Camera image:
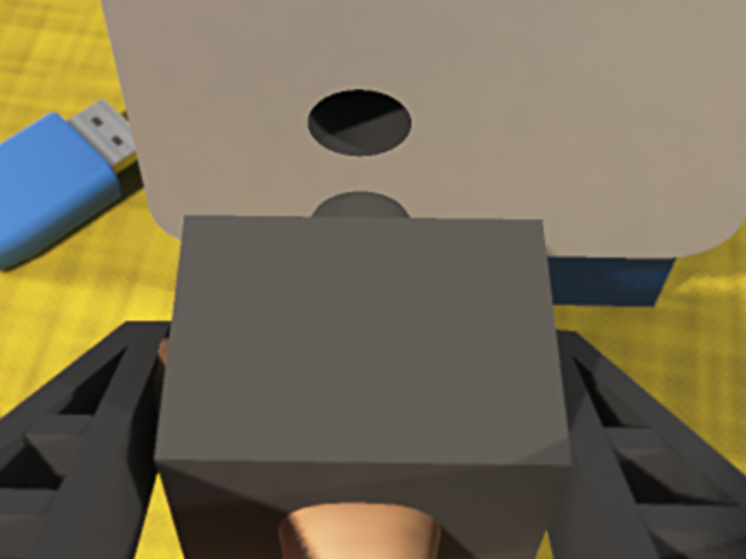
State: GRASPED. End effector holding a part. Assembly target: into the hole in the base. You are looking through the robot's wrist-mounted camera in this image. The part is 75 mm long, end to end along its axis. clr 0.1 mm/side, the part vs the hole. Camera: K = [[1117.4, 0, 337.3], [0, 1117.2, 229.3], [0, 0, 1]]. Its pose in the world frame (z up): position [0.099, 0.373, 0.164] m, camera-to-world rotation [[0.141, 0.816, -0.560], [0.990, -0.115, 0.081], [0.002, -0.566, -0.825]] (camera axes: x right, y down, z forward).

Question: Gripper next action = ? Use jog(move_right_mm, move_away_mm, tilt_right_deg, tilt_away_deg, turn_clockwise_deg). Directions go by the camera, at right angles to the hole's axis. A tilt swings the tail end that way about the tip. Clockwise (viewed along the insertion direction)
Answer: jog(-0.3, 4.7, -1, 2, 0)
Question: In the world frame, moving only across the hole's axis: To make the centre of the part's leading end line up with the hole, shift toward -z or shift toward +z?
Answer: -z
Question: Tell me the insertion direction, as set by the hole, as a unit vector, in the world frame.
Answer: [-0.99, 0.17, 0.00]
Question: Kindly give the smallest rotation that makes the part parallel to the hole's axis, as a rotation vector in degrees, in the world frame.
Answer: [0, 2, -1]
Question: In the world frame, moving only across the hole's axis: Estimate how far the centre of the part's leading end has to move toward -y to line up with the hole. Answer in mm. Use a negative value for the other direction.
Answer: 0.3
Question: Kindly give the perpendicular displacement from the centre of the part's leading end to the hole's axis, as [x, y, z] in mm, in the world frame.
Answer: [0.0, -0.3, -4.7]
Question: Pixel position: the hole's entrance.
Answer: (359, 124)
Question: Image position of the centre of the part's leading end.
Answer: (360, 221)
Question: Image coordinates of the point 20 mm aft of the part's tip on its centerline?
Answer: (359, 386)
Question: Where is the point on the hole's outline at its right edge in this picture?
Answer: (411, 125)
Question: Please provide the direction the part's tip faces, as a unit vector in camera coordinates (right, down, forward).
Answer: [0.01, -0.80, 0.60]
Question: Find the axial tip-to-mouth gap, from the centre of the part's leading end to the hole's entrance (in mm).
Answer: 17.4
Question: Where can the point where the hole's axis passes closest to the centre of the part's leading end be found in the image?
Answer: (357, 245)
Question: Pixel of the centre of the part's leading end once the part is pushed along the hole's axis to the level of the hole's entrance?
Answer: (362, 98)
